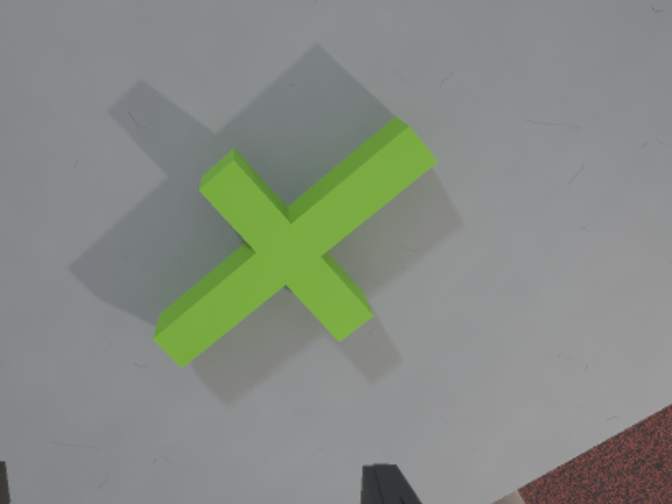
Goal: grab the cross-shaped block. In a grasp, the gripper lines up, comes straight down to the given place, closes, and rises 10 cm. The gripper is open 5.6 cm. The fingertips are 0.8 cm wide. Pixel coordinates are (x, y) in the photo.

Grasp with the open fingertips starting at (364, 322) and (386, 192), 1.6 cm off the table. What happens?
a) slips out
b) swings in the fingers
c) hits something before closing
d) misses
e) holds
c
